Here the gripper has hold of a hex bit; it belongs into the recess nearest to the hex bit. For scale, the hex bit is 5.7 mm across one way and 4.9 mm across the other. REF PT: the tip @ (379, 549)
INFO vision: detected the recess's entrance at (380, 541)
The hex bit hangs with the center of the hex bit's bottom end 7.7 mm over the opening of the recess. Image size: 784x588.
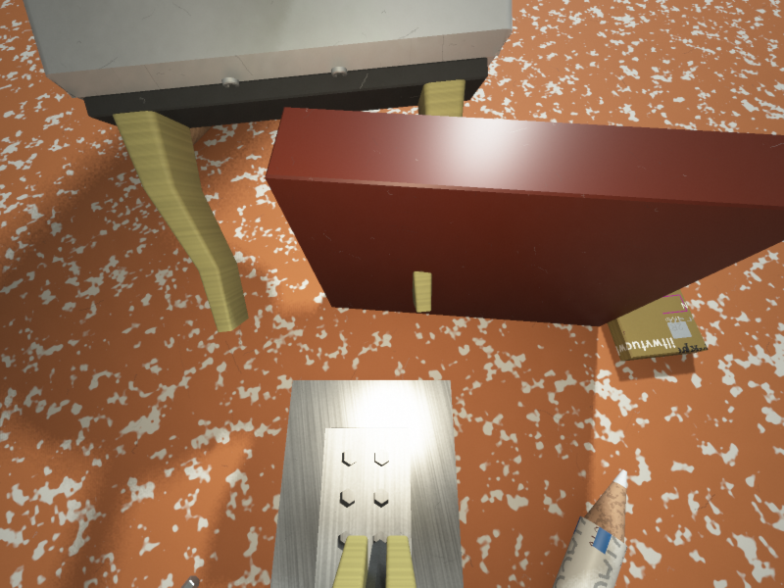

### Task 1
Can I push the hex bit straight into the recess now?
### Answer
Yes. It's lined up and straight, so push it straight in.
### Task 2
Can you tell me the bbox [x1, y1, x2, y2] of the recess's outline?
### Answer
[372, 531, 388, 551]
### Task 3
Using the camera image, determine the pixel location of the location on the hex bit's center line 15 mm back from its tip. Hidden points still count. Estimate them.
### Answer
(378, 568)
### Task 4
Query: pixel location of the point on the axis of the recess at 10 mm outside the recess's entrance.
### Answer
(379, 552)
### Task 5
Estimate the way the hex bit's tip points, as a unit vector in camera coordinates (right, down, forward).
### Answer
[0.00, 0.36, 0.93]
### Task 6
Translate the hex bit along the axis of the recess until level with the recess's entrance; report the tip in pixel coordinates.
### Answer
(380, 541)
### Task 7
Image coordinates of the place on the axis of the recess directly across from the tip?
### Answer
(380, 549)
